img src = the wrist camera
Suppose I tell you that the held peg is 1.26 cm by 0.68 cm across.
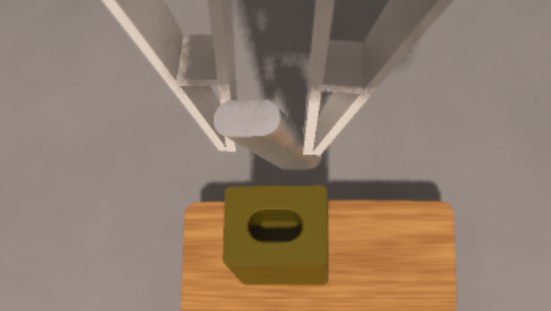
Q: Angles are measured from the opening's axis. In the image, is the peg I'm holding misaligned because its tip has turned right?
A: Yes
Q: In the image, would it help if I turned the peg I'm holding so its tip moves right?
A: No
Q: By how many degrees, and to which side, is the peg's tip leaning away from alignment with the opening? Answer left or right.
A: 10 degrees, right
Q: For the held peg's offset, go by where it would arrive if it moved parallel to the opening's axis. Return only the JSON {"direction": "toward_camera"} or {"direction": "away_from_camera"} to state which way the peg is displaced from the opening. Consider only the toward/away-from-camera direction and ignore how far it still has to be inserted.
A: {"direction": "away_from_camera"}
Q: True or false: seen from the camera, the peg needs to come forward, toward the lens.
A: True
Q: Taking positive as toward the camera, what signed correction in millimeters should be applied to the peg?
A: +15.2 mm
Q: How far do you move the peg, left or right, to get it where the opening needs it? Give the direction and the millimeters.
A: 10.1 mm left
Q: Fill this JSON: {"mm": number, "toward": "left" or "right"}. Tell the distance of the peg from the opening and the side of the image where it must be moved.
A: {"mm": 10.1, "toward": "left"}
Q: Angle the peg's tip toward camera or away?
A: toward
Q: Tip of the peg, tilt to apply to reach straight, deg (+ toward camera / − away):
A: 10°
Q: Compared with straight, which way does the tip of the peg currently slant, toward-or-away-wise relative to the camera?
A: Away from the camera
